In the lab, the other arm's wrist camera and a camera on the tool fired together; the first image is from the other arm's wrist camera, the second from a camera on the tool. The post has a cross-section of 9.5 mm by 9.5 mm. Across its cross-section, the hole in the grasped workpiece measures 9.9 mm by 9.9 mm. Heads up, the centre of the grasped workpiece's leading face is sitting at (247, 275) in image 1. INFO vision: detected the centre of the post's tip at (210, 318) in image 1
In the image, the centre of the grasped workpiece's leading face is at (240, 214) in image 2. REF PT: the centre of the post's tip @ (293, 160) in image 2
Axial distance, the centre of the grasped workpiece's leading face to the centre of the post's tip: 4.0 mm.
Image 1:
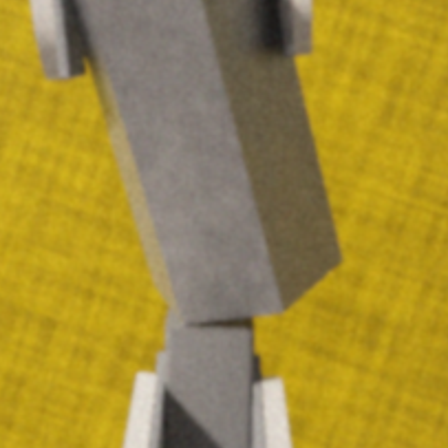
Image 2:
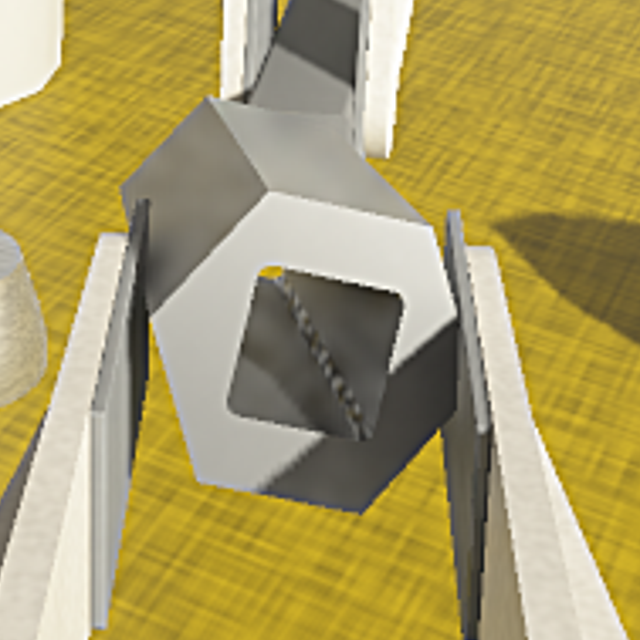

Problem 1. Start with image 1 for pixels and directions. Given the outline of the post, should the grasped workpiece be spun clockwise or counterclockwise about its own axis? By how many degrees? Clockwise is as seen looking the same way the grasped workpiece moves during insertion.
12° counterclockwise

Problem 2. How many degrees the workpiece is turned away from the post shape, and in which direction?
12° clockwise

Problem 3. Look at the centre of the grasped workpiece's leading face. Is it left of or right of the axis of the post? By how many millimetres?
4.0 mm right

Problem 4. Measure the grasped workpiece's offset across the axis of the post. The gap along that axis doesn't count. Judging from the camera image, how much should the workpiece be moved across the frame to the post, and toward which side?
4.0 mm toward the left

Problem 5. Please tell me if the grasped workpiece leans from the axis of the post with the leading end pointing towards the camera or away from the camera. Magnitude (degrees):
16° away

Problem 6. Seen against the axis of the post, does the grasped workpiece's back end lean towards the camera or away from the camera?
towards

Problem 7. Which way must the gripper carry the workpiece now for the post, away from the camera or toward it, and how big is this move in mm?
Toward the camera, 3.7 mm.

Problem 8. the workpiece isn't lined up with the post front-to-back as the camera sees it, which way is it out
back, away from the camera

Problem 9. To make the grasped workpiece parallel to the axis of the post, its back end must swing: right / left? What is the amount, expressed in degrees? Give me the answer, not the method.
15° right

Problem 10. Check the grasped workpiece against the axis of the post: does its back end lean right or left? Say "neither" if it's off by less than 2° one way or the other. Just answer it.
left
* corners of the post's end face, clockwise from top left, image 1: (168, 306), (252, 308), (255, 330), (165, 328)
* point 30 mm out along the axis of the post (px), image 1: (216, 44)
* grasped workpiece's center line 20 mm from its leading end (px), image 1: (203, 113)
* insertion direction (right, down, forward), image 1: [-0.02, 1.00, 0.08]
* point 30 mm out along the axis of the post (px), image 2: (238, 333)
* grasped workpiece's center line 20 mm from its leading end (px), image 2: (270, 269)
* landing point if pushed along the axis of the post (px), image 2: (247, 193)
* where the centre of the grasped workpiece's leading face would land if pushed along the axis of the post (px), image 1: (246, 310)
